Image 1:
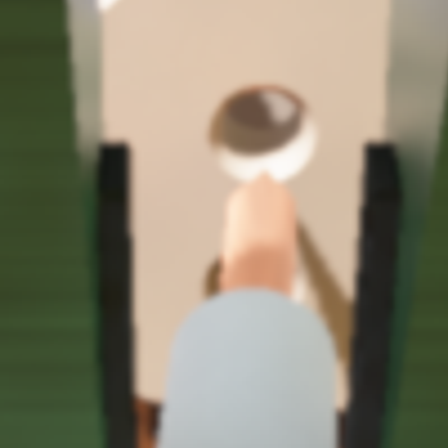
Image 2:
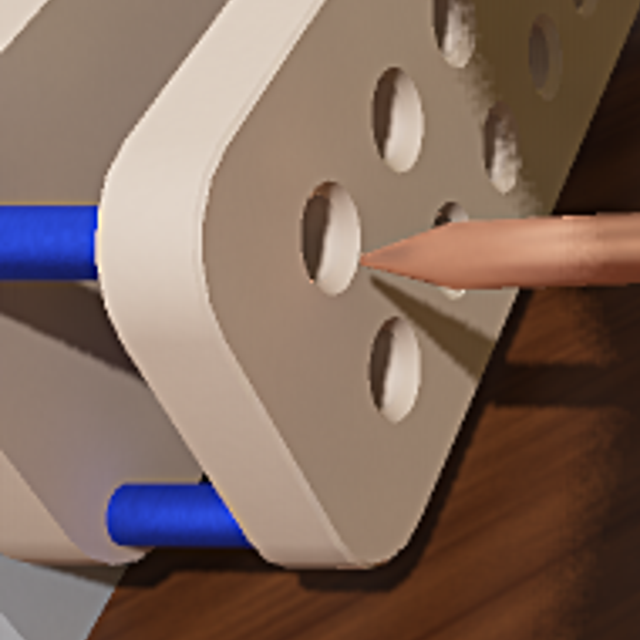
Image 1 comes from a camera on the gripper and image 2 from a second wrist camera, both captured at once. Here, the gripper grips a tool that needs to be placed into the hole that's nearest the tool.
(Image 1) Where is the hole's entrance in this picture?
[262, 134]
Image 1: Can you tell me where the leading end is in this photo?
[265, 172]
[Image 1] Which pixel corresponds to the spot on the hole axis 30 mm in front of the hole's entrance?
[273, 351]
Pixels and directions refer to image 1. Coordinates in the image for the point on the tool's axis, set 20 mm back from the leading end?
[257, 284]
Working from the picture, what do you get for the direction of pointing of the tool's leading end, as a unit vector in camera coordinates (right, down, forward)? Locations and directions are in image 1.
[0.05, -0.60, 0.80]
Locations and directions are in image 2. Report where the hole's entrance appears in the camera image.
[331, 238]
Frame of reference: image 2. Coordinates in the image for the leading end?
[362, 260]
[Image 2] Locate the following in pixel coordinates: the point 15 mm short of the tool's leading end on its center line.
[547, 252]
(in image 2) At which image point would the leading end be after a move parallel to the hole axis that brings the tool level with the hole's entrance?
[345, 260]
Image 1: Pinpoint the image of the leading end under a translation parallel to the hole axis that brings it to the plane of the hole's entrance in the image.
[264, 163]
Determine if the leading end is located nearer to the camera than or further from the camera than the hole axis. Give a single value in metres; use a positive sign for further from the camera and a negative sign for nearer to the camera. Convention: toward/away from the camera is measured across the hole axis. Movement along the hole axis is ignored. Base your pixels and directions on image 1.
0.0026
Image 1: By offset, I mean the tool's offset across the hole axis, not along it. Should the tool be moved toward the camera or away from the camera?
toward the camera
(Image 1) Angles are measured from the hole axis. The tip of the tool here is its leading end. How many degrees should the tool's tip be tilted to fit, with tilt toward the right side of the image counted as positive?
-3°
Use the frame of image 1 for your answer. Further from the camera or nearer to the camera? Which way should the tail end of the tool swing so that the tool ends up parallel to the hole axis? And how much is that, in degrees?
7 deg further
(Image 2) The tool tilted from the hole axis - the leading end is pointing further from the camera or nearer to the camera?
Further
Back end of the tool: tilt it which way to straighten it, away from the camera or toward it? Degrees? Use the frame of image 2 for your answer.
Away from the camera, 7°
